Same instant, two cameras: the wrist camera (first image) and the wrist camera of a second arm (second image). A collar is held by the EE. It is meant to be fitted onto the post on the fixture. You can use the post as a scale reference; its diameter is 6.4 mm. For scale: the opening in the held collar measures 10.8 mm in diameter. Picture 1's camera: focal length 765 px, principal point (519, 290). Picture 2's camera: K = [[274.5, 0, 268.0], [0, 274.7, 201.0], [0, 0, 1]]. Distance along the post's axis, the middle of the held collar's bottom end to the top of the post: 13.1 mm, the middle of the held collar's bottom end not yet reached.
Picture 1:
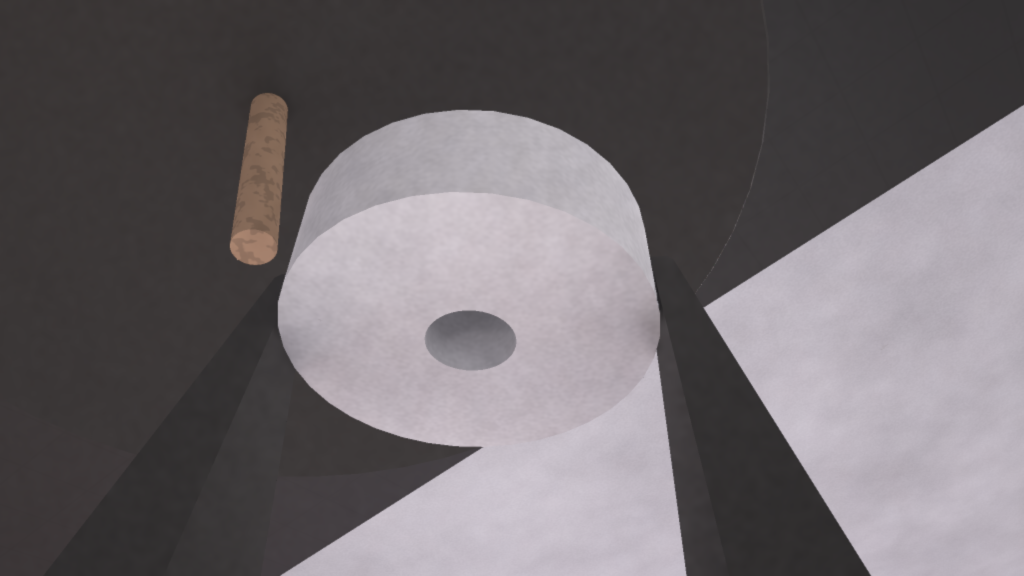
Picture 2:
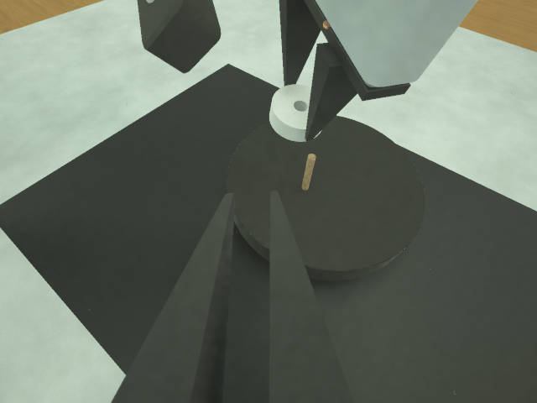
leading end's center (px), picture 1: (475, 255)
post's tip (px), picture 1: (253, 247)
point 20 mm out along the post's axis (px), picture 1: (242, 347)
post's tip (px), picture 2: (311, 156)
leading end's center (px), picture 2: (296, 119)
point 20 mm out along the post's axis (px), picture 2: (316, 137)
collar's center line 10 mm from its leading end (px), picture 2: (299, 110)
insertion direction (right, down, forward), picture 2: [-0.02, 0.56, 0.83]
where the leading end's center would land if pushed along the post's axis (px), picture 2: (294, 131)
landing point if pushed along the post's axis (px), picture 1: (462, 198)
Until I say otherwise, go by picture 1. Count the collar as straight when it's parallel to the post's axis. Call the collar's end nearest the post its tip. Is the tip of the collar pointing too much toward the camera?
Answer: Yes
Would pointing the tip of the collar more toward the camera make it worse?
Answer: Yes
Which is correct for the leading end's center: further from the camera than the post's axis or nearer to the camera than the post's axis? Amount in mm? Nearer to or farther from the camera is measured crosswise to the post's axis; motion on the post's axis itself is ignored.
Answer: nearer, 7.4 mm
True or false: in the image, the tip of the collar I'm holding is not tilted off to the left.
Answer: True
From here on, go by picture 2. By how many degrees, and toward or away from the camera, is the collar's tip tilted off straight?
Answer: 8 degrees, away from the camera.
